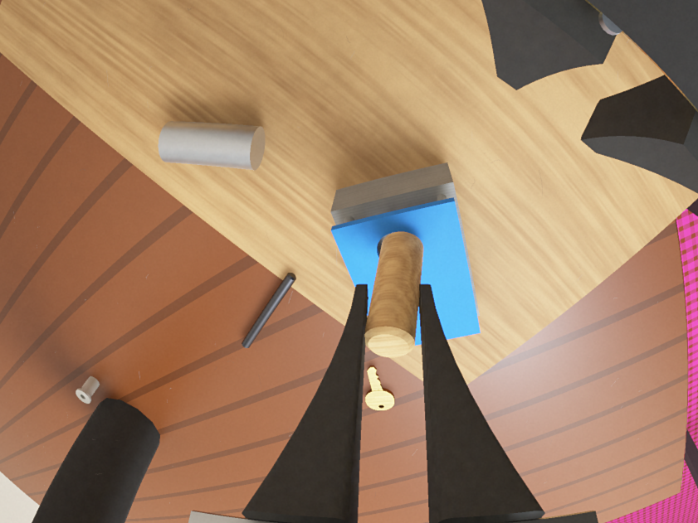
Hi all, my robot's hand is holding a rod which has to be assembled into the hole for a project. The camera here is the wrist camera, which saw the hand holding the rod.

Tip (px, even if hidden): [403, 244]
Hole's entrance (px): [397, 249]
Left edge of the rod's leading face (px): [386, 244]
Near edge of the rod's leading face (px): [402, 232]
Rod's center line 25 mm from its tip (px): [397, 285]
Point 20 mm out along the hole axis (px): [398, 276]
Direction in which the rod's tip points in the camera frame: [0.11, -0.76, 0.64]
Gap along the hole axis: 1.5 mm
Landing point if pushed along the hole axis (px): [402, 243]

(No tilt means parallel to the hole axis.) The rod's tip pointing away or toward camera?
toward

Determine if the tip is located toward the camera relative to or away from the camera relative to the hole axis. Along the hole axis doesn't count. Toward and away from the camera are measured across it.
Toward

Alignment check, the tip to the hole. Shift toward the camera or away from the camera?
Away

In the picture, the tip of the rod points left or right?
right
